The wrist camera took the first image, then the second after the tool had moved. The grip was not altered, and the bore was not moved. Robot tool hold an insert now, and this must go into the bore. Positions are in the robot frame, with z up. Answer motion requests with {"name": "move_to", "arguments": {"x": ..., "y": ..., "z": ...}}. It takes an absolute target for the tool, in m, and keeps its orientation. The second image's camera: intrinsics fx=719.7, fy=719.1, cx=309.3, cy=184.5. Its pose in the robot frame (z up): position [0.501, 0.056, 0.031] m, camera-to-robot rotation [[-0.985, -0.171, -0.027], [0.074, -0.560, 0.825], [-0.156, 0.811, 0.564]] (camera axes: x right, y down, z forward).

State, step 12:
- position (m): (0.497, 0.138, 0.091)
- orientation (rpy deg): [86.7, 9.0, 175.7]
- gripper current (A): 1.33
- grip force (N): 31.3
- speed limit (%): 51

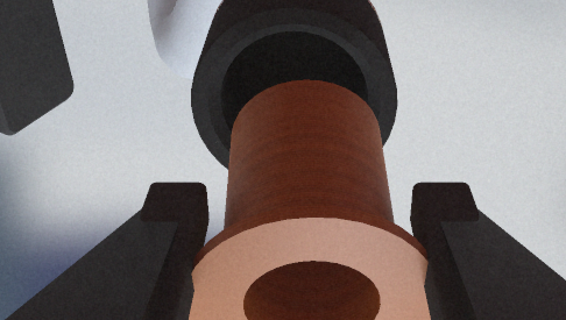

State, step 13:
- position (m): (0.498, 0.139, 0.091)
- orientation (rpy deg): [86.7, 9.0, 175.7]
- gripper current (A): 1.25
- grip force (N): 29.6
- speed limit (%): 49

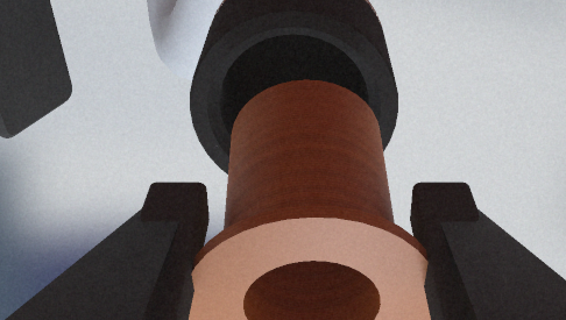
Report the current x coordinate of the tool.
0.498 m
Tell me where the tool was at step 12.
(0.497, 0.138, 0.091)
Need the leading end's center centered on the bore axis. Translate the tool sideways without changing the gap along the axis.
{"name": "move_to", "arguments": {"x": 0.500, "y": 0.139, "z": 0.092}}
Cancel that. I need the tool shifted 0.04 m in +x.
{"name": "move_to", "arguments": {"x": 0.538, "y": 0.139, "z": 0.091}}
